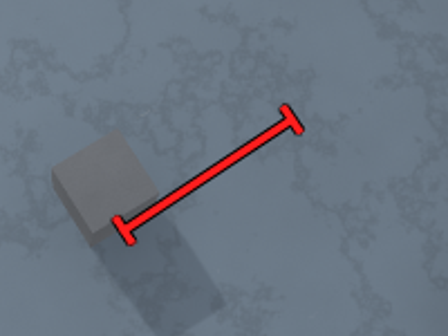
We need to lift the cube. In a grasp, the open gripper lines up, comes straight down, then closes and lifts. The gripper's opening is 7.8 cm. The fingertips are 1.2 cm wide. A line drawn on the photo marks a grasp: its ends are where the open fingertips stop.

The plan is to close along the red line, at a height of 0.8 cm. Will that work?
No
